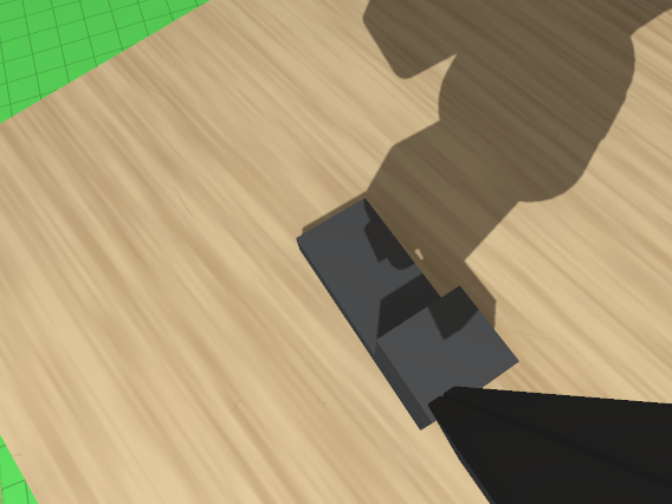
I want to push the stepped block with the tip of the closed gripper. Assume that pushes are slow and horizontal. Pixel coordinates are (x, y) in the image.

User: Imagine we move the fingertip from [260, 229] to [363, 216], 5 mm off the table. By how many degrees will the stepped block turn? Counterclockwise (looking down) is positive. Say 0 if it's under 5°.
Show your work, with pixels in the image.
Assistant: In the image, it goes mostly right.
The center of mass is at [410, 326]. Projected to the push's height, it's at [408, 332].
The push's line passes above the center of mass.
Pushing right, above the center of mass, turns it clockwise.
Answer: -25
